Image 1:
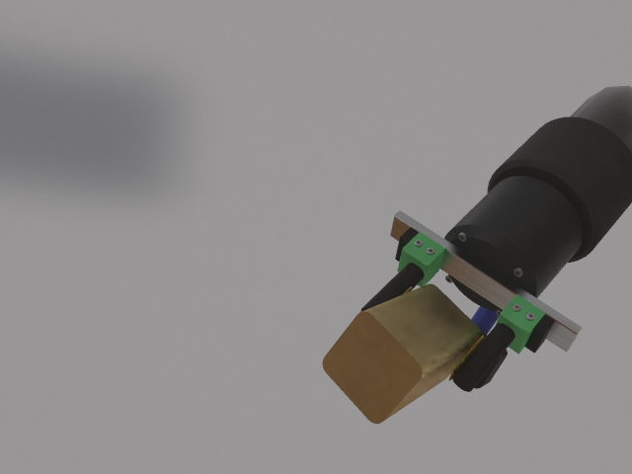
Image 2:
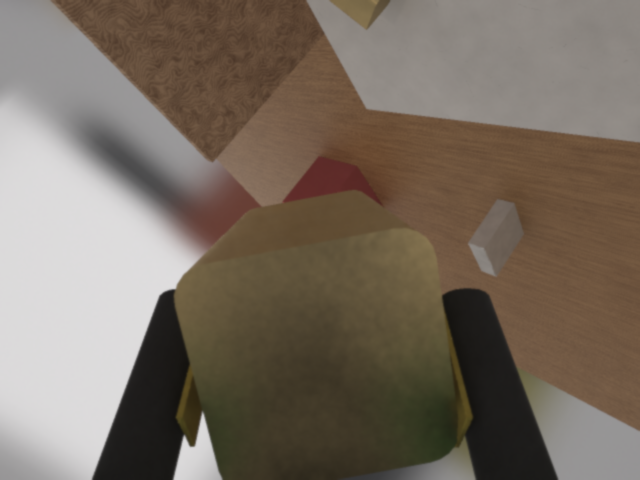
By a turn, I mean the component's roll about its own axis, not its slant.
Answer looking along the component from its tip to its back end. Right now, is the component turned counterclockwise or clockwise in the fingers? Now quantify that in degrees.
10 deg clockwise
